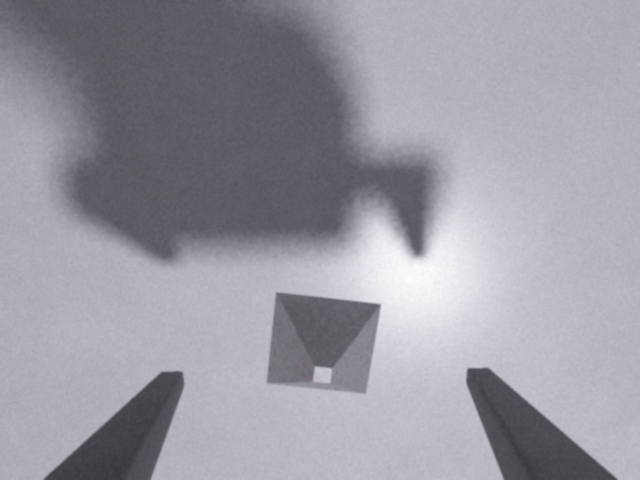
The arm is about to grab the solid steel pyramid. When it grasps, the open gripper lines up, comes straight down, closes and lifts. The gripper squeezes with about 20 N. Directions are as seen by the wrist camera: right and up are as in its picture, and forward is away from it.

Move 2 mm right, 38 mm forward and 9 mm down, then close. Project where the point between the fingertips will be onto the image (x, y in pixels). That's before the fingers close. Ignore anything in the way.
(328, 374)

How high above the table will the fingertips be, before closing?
13 mm

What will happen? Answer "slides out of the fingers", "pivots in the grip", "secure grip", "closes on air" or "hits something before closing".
slides out of the fingers

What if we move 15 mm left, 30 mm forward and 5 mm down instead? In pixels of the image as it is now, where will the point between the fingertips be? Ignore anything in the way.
(279, 369)

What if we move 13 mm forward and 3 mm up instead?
(324, 357)
